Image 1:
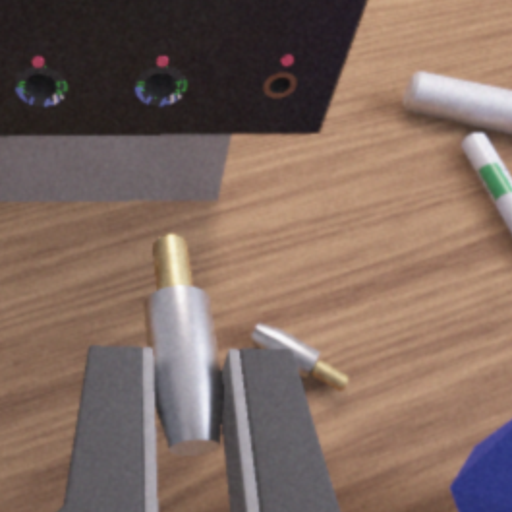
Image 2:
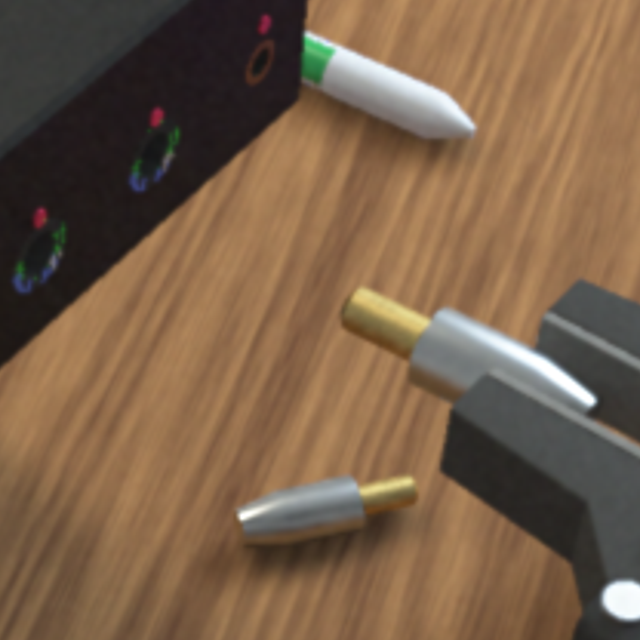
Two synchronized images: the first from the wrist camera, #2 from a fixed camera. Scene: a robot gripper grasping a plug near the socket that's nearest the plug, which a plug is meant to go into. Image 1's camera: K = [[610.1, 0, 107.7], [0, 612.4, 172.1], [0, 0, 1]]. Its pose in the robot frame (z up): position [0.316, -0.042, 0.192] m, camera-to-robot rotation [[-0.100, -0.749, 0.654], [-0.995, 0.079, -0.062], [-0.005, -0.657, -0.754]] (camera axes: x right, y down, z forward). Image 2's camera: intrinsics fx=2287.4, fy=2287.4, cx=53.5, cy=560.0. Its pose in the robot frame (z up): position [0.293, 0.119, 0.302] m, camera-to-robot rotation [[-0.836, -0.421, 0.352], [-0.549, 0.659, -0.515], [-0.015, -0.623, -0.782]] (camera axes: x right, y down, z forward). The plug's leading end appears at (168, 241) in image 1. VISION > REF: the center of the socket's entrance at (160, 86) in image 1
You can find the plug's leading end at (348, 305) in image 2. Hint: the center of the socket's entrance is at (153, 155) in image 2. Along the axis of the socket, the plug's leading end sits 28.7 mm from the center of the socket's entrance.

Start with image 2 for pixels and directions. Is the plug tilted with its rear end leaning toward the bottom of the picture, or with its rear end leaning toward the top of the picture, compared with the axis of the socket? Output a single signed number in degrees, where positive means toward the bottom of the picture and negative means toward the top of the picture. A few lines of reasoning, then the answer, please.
Leading end at (348, 305)
10 mm back along its center line: (422, 342)
If it were straight, that would be at (420, 343)
The difference has a component of 2.1 px toward the top of the picture
At about 8.81 px/mm, that's 2.1 / 8.81 = 0.2 mm
Its rear end leans asin(0.2 / 10) = 1° that way, so its leading end points toward the bottom of the picture
So: -1
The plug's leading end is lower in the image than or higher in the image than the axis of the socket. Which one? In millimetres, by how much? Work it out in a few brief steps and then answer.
Leading end at (348, 305), socket at (153, 155)
Gap along the axis ≈ 28.7 mm
Pushed straight in, it lands at (153, 202)
Its miss has a component of 42.1 px toward the bottom of the picture
Scale that way ≈ 8.42 px/mm
Offset = 42.1 / 8.42 = 5.0 mm
So: 5.0 mm lower
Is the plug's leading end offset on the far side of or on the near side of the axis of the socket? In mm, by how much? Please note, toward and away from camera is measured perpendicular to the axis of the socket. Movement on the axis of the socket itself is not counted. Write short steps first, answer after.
Image 2: leading end at (348, 305), socket at (153, 155)
Image 1: leading end at (168, 241), socket at (160, 86)
Let g be the gap along the axis, d the offset away from image 2's camera, and s the offset downward in image 2
s ≈ 5.0 mm
In image 2 it looks 28.2 mm out along the axis: 0.9 g + 0.44 d = 28.2
In image 1 it looks -0.9 mm across the axis (right is positive): 0.57 d - 0.82 s = -0.9
Solving: g = 28.6 mm, d = 5.6 mm
So: 5.6 mm to the far side
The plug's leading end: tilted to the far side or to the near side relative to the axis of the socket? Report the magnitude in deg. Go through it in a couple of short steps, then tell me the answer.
Leading end at (348, 305)
10 mm back along its center line: (422, 342)
If it were straight, that would be at (420, 343)
The difference has a component of 0.7 px to the far side
At about 2.76 px/mm, that's 0.7 / 2.76 = 0.3 mm
Its rear end leans asin(0.3 / 10) = 2° that way, so its leading end points to the near side
So: 2 degrees to the near side
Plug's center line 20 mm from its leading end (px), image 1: (183, 361)
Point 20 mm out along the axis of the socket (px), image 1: (168, 169)
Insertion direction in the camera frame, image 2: [-0.78, -0.48, 0.40]
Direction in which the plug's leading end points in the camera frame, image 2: [-0.80, -0.46, 0.38]
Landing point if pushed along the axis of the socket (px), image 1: (158, 116)
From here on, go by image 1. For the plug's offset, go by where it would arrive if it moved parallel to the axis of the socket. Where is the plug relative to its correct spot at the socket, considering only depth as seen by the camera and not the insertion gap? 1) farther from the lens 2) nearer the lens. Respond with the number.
1
